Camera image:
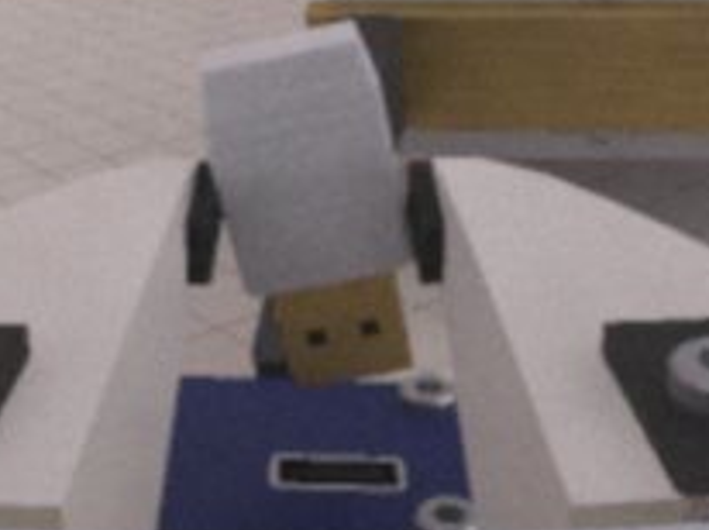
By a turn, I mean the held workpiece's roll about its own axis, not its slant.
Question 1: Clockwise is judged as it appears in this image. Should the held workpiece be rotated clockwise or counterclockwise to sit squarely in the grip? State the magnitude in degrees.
0°
